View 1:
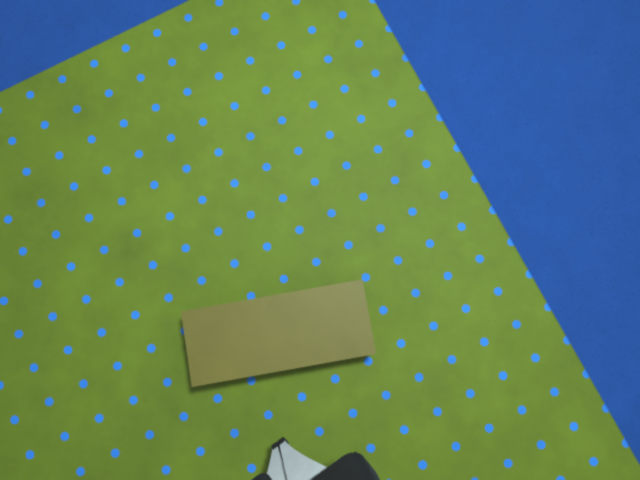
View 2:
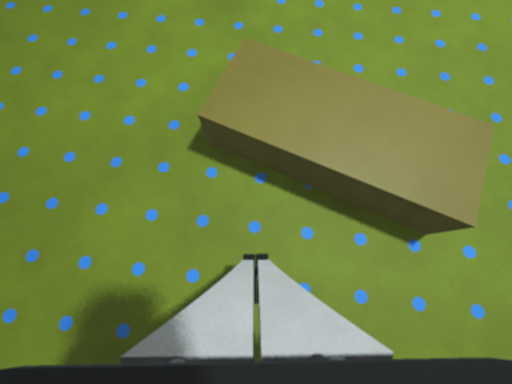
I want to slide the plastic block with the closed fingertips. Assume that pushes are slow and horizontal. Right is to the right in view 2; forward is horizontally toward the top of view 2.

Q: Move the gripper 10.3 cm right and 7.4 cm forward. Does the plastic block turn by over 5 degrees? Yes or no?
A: Yes

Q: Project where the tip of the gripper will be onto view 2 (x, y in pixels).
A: (426, 134)

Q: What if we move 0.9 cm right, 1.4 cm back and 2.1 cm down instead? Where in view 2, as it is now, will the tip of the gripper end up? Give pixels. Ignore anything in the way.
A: (270, 286)
